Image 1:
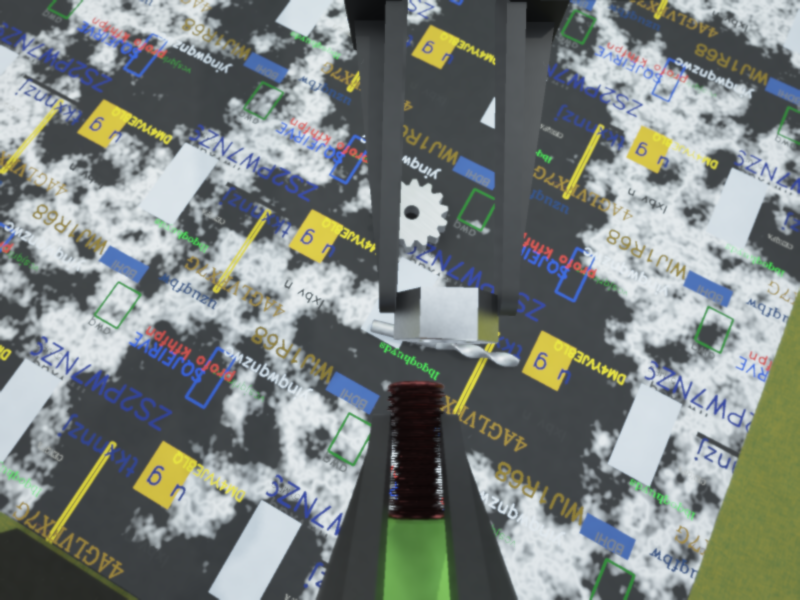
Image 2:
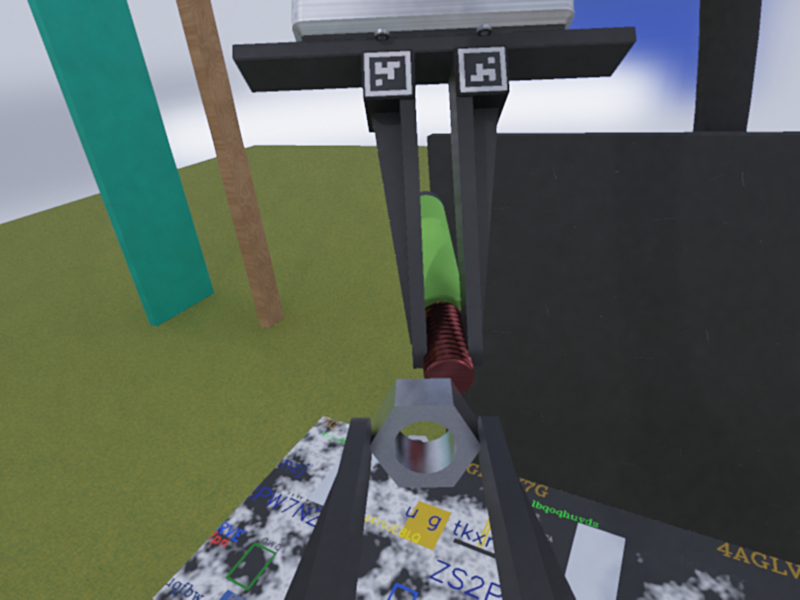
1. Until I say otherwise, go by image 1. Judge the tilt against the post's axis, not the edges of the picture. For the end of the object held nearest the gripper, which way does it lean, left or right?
right
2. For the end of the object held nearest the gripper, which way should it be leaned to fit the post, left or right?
left
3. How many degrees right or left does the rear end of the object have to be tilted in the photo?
2° left.
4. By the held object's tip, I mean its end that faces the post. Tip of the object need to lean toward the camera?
Yes
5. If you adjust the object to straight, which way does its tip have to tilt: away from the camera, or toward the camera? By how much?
Toward the camera, 11 degrees
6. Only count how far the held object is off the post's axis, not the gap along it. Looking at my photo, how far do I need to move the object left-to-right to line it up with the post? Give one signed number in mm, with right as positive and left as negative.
-8.3 mm
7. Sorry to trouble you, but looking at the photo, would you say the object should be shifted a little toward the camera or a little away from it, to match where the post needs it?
toward
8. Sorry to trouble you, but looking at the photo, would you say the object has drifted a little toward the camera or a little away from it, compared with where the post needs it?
away
